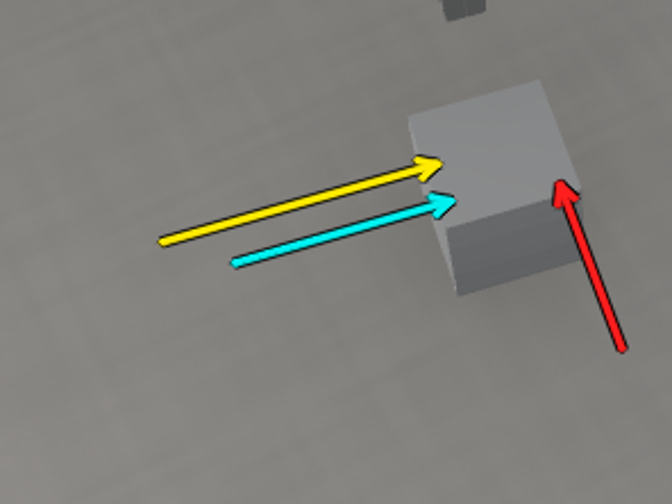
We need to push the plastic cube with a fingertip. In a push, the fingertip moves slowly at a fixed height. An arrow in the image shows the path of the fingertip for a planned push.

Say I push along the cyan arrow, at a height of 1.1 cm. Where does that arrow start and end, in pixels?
From [234, 263] to [451, 200]

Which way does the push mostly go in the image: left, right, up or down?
right

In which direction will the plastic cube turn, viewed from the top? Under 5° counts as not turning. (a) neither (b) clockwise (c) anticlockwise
a
